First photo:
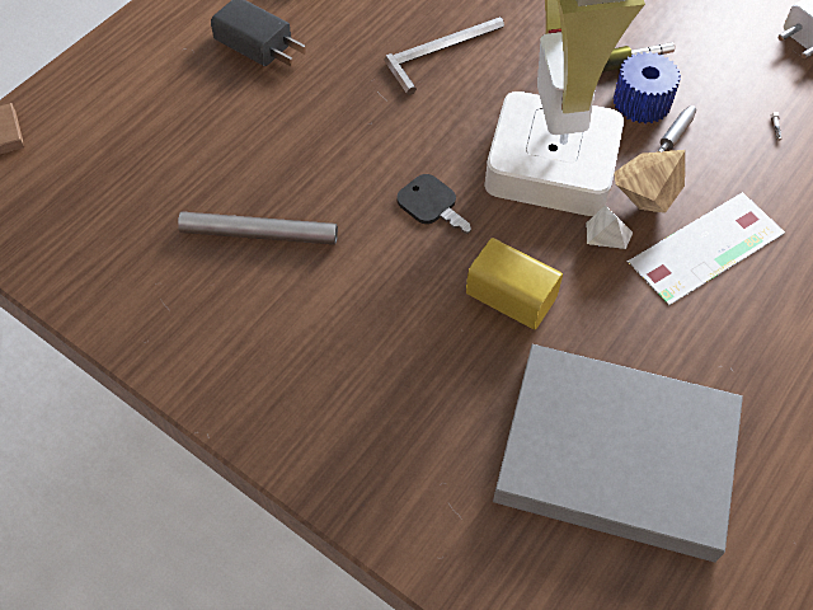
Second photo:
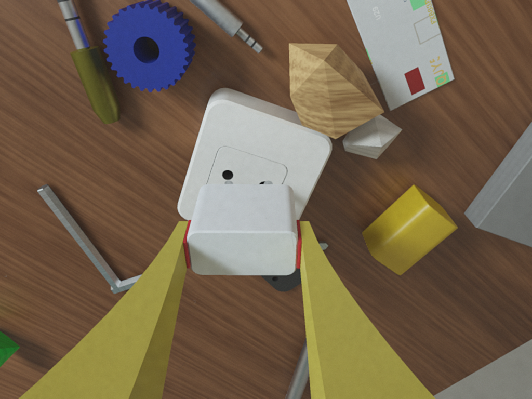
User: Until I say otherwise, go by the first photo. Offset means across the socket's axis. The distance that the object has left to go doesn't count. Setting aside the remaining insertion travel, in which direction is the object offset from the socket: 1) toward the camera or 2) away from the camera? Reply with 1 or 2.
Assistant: 1
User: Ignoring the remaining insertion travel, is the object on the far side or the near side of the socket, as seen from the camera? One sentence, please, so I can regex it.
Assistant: It is on the near side.
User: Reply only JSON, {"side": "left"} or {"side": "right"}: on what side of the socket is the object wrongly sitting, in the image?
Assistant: {"side": "right"}
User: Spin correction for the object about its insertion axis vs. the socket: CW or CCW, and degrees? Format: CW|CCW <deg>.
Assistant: CW 20
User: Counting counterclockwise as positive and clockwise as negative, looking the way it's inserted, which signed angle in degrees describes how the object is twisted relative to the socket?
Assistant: 20°
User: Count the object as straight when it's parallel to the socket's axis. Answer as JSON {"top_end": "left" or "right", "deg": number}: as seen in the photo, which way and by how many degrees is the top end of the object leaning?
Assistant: {"top_end": "left", "deg": 4}
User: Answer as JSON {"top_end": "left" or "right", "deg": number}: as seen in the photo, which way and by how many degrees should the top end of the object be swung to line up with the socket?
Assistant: {"top_end": "right", "deg": 4}
